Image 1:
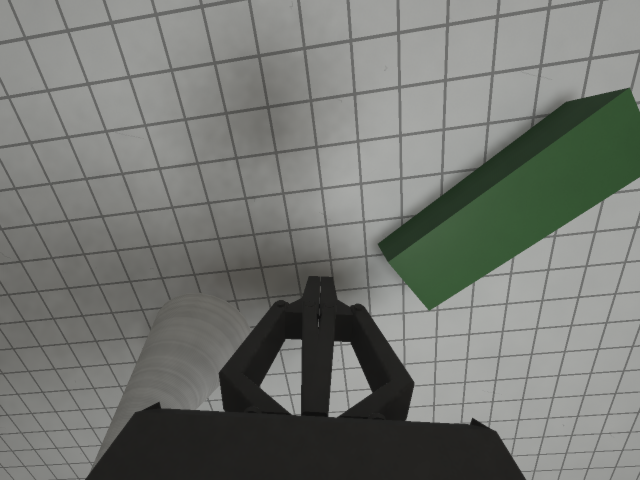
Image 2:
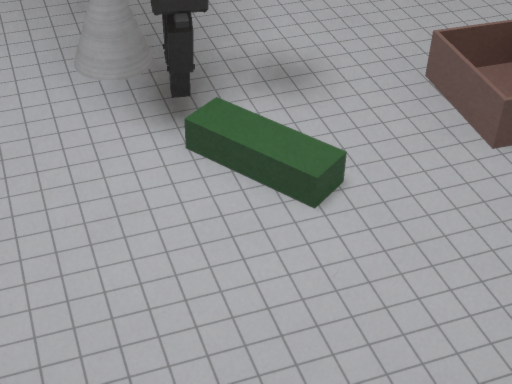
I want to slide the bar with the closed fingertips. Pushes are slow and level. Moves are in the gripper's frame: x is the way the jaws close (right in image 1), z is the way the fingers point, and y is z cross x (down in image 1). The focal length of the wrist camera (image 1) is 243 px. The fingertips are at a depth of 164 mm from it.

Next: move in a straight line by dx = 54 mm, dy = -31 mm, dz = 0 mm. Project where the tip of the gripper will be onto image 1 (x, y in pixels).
(407, 248)

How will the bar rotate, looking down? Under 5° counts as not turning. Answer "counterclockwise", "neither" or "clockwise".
neither

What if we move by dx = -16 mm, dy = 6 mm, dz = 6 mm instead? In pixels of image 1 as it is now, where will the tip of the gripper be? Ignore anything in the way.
(297, 290)

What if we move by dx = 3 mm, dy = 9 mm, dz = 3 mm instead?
(323, 296)

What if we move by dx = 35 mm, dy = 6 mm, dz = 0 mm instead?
(370, 297)
